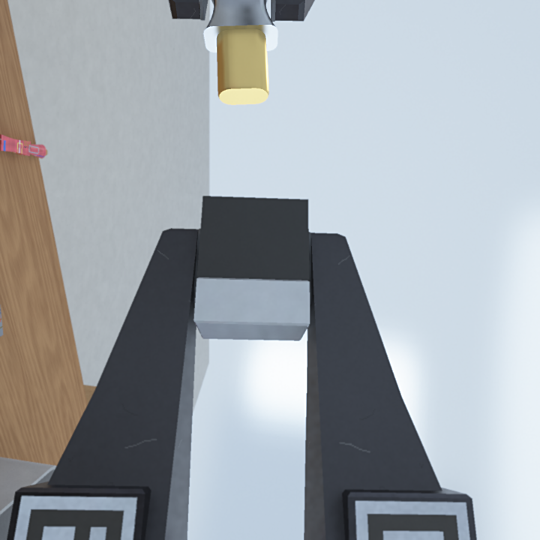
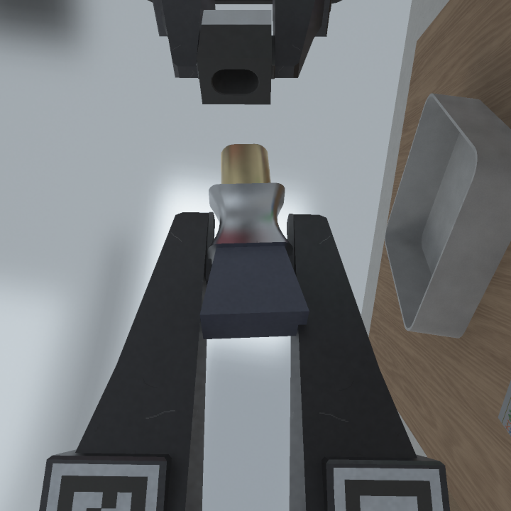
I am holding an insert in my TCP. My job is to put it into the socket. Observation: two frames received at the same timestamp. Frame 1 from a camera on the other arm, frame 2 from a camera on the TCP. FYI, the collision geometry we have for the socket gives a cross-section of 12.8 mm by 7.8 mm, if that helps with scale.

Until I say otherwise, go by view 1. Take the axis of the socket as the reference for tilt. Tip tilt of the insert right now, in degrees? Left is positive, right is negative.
-4°

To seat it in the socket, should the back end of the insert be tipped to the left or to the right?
right

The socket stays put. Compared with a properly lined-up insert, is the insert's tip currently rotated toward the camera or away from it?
The tip is rotated 5° away from the camera.

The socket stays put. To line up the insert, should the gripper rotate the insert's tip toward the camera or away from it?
Rotate the tip 5° toward the camera.

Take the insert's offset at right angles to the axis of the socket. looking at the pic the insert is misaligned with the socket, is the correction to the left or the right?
to the right

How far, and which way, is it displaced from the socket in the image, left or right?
3.3 mm left
